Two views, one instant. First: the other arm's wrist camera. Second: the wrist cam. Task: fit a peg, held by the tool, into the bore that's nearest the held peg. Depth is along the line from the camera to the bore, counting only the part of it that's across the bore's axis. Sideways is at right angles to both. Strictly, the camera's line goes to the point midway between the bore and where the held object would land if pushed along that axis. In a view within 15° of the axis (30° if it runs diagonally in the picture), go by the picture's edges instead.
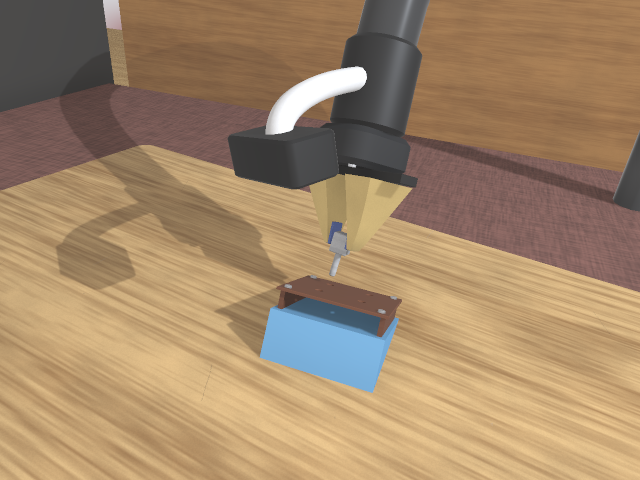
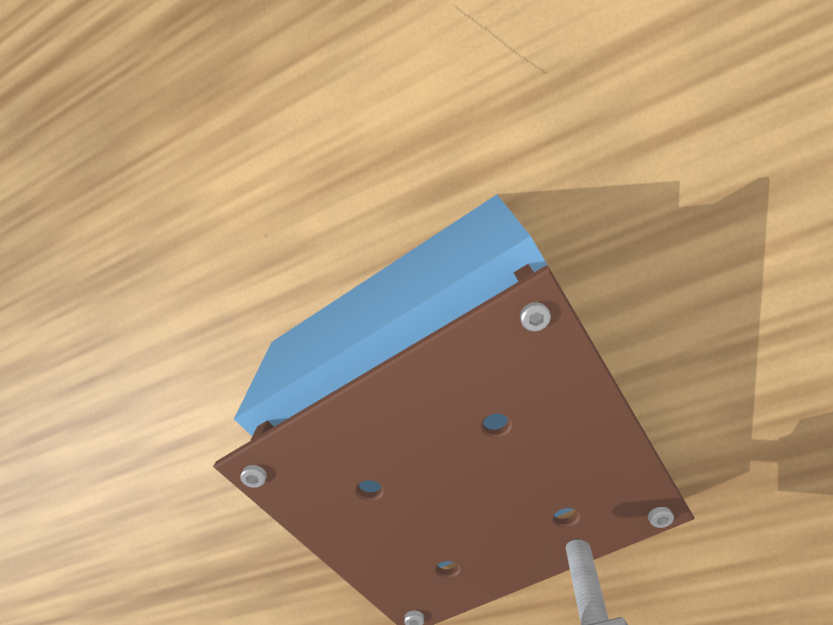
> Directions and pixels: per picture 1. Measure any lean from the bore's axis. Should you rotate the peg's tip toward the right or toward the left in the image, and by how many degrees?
Toward the right, 5°

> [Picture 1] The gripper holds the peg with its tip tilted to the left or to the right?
The tip is tilted to the left.

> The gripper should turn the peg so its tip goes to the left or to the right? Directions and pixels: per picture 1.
So the tip goes to the right.

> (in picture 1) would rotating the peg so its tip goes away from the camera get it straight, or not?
no

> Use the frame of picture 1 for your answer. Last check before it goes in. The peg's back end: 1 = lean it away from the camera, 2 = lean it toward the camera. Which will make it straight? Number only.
1
